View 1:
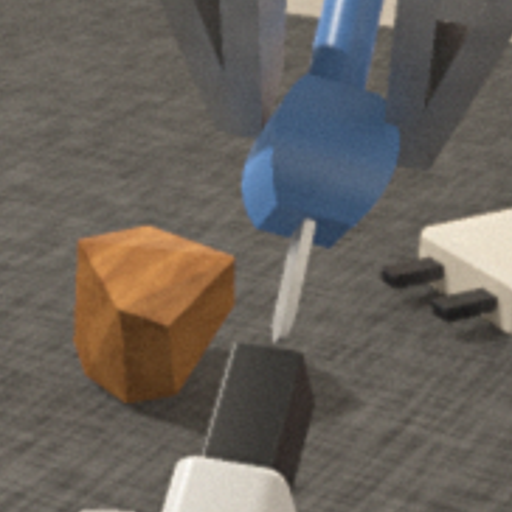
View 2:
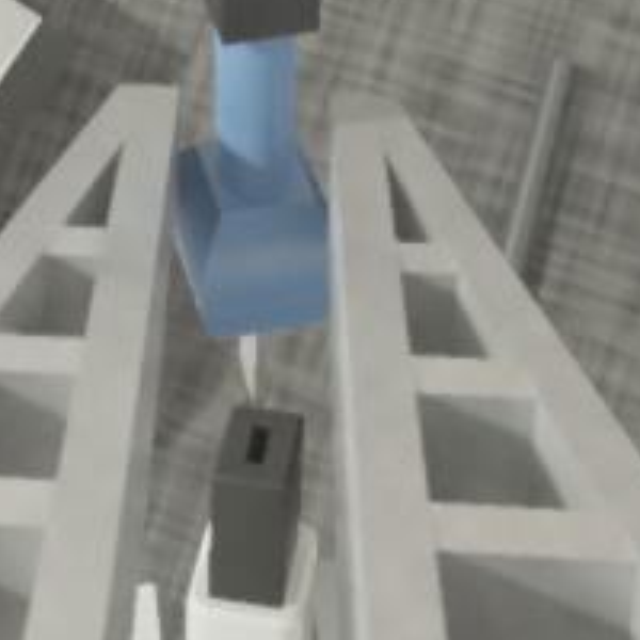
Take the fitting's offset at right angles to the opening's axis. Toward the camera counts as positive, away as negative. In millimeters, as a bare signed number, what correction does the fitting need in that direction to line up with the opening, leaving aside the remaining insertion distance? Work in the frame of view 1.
1.6
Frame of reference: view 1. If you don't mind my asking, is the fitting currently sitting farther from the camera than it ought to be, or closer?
farther
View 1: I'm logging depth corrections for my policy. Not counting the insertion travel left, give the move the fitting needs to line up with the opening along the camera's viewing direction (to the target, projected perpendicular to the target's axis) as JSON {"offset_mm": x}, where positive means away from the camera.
{"offset_mm": -1.6}
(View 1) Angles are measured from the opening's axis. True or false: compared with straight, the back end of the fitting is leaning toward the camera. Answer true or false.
true
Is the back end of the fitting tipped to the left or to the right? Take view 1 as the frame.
left
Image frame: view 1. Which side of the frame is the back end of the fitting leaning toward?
Left
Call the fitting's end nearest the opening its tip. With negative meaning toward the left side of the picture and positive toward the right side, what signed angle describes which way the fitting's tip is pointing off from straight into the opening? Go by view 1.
+3°
